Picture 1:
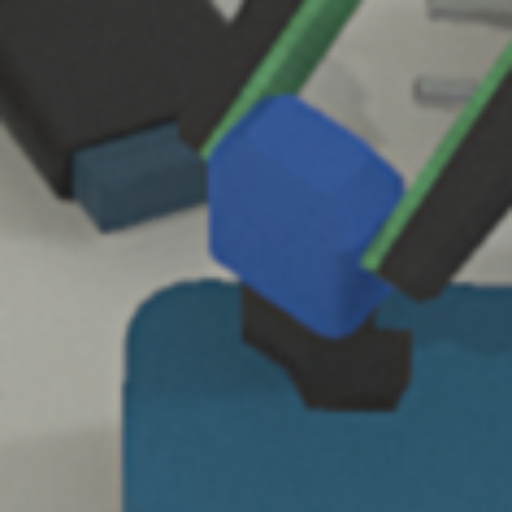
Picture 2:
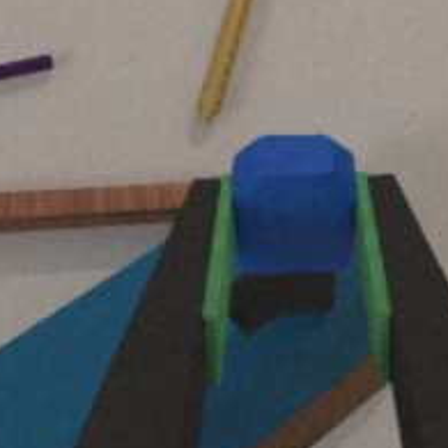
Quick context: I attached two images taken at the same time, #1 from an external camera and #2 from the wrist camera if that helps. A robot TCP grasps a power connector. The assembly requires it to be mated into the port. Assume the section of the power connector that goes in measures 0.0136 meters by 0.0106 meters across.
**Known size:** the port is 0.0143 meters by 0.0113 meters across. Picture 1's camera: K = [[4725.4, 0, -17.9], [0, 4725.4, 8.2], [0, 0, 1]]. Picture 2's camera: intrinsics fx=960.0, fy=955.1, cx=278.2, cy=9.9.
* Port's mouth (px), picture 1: (350, 369)
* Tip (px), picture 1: (300, 332)
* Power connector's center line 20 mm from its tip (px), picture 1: (304, 239)
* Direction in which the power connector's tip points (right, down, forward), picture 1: [0.03, 0.58, 0.81]
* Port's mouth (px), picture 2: (259, 294)
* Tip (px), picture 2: (296, 288)
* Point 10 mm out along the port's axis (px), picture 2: (257, 265)
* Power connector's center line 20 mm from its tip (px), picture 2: (295, 225)
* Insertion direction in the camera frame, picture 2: [0.02, 0.74, 0.67]
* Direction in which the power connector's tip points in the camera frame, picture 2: [0.02, 0.74, 0.67]
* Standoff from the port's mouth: 1.3 mm
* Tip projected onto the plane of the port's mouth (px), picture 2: (296, 292)
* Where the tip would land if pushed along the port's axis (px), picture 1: (300, 338)
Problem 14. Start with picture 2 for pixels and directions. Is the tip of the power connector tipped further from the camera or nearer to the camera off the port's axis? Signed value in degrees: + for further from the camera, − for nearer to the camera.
0
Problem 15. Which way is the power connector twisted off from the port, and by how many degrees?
Clockwise, 38°
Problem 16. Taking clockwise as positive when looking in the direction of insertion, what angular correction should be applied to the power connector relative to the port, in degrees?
-38°
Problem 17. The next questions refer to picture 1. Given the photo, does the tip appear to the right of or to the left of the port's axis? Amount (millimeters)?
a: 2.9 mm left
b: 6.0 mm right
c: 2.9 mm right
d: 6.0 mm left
d
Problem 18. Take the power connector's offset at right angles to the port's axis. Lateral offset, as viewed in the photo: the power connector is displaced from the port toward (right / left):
Left
